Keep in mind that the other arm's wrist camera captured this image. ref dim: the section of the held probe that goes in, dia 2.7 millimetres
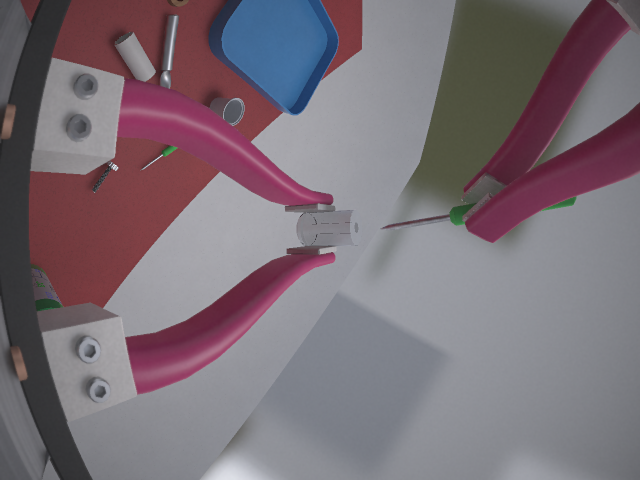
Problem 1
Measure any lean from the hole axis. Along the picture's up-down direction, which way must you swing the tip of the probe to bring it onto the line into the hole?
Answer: Upward
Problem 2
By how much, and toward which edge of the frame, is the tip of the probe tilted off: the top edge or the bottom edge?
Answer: 8° toward the bottom edge
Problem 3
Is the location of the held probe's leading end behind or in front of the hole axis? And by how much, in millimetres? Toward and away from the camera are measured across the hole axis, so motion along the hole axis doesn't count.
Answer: 2.7 mm behind
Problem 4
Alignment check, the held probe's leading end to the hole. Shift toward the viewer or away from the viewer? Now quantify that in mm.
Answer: 2.7 mm toward
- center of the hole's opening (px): x=356, y=227
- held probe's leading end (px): x=380, y=229
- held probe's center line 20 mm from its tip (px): x=426, y=221
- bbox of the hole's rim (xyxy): [354, 222, 358, 233]
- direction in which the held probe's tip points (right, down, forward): [-0.89, 0.15, 0.44]
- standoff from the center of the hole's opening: 9.8 mm
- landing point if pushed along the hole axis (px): x=358, y=229
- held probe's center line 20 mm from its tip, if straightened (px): x=427, y=227
